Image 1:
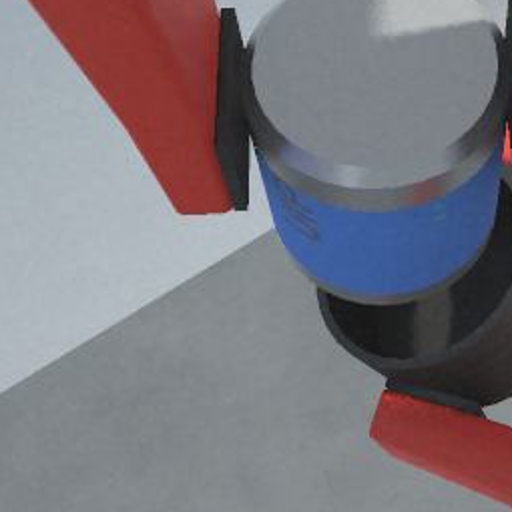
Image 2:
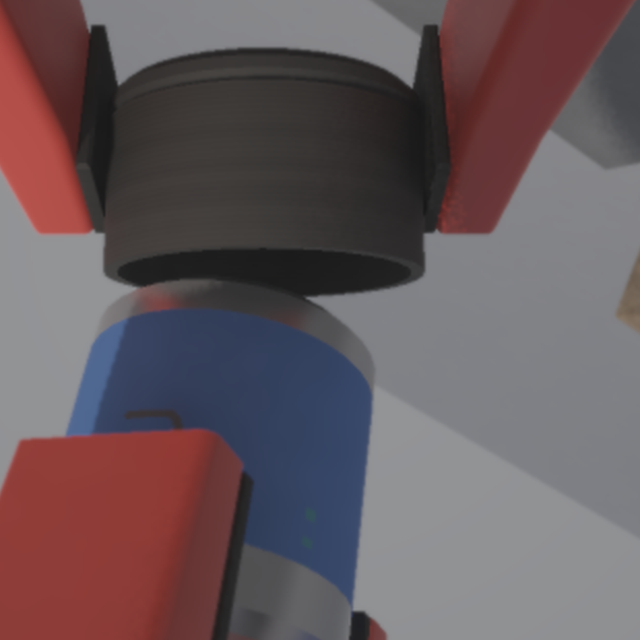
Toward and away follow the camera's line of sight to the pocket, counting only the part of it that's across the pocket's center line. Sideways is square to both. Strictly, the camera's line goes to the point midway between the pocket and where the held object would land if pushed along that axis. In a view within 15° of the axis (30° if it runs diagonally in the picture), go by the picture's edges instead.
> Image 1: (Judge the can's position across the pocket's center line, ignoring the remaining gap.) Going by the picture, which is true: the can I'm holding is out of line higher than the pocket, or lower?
higher
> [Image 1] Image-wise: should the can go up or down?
Down
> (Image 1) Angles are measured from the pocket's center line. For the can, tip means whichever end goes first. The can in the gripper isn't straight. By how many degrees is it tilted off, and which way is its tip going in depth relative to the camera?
19°, tip away from the camera
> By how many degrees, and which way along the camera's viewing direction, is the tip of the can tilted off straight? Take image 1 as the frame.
19° away from the camera
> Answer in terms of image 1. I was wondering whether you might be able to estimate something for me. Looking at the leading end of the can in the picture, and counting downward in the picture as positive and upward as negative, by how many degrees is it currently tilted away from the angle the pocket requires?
+19°
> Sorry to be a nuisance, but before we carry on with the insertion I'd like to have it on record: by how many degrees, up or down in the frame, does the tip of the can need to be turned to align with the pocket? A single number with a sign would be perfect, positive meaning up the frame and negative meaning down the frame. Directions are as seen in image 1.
+19°
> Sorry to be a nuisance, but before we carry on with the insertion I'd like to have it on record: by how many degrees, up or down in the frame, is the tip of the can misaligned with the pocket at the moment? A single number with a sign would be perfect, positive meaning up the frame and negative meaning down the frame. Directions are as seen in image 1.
-19°
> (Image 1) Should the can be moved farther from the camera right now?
No
